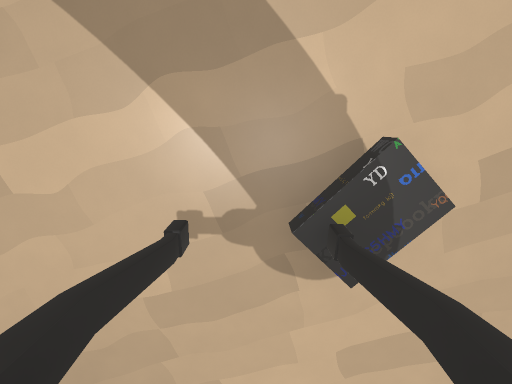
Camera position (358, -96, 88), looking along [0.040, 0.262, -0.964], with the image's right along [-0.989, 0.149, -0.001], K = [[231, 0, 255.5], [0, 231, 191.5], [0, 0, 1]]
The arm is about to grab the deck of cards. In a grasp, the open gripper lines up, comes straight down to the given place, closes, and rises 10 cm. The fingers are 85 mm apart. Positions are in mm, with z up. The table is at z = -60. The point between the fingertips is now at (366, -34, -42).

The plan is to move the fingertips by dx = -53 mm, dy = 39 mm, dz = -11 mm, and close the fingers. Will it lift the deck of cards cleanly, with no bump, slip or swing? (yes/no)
no
